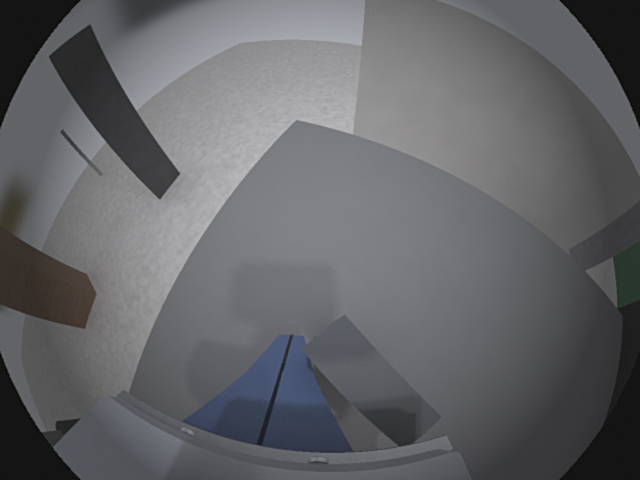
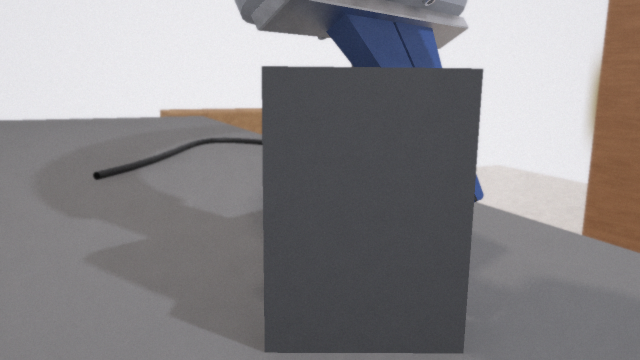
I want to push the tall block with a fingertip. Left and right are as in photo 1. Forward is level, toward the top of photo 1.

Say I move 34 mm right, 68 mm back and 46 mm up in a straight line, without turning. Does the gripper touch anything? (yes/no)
no
